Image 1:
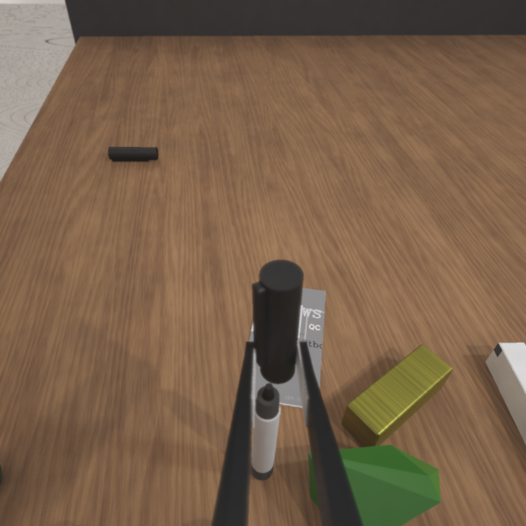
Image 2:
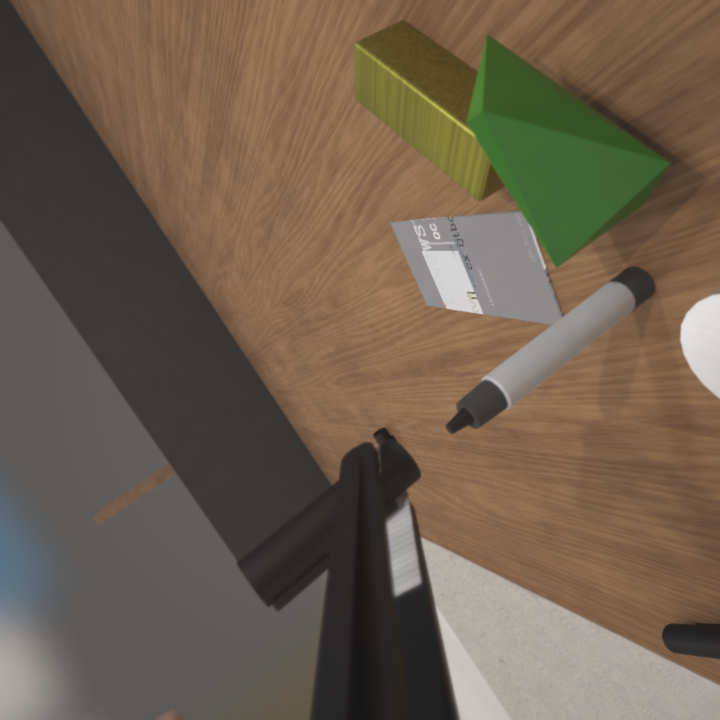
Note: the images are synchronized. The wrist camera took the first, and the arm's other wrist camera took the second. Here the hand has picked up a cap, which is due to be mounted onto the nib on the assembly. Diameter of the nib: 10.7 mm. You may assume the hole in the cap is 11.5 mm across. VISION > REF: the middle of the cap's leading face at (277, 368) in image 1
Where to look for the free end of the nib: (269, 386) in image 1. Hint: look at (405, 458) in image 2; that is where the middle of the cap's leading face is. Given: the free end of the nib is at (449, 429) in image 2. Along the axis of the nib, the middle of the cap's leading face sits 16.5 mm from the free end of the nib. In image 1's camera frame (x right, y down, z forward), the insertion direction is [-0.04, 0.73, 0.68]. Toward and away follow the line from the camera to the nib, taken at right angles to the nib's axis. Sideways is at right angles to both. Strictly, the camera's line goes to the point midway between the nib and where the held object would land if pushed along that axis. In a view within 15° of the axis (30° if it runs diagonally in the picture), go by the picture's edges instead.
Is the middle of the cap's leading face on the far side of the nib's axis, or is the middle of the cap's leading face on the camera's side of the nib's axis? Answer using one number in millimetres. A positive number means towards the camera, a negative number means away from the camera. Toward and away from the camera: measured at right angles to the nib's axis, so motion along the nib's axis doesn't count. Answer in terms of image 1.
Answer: 2.0
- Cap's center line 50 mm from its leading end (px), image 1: (281, 277)
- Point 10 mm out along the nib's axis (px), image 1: (270, 373)
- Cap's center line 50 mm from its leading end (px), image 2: (256, 581)
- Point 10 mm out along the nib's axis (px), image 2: (423, 450)
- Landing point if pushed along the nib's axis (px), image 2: (449, 423)
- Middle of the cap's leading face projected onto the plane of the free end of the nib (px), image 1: (275, 391)
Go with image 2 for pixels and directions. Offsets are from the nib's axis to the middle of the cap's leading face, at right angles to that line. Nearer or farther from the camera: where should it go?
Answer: farther
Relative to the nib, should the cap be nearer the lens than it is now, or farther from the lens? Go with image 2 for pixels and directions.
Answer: Farther
